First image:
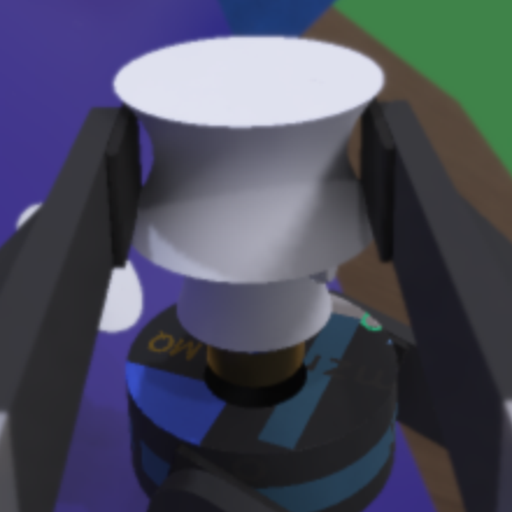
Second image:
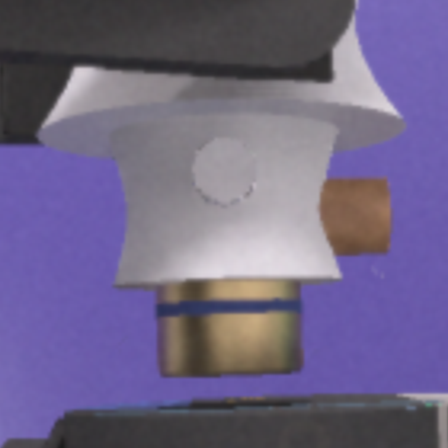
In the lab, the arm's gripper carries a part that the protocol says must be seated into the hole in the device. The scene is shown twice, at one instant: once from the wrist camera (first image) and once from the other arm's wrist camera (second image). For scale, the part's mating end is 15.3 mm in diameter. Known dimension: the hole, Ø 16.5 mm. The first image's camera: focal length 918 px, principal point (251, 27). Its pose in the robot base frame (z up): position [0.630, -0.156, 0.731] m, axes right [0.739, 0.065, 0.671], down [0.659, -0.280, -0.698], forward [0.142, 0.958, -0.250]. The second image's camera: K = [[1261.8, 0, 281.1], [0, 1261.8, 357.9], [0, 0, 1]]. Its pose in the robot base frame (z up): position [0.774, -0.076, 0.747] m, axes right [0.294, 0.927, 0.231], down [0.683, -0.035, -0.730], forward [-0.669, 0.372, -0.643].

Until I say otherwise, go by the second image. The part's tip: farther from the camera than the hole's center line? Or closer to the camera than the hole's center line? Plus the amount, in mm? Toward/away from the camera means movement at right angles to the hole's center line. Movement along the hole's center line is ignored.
Closer, 0.1 mm
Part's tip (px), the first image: (255, 356)
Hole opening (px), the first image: (255, 373)
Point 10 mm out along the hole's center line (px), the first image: (254, 318)
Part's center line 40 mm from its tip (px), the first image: (249, 121)
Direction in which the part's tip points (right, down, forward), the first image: [0.02, 0.96, 0.28]
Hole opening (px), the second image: (233, 405)
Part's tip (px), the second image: (231, 375)
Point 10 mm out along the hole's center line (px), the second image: (230, 310)
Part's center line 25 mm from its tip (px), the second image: (222, 136)
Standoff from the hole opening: 3.2 mm
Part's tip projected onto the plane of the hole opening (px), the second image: (232, 405)
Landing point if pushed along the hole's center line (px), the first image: (255, 374)
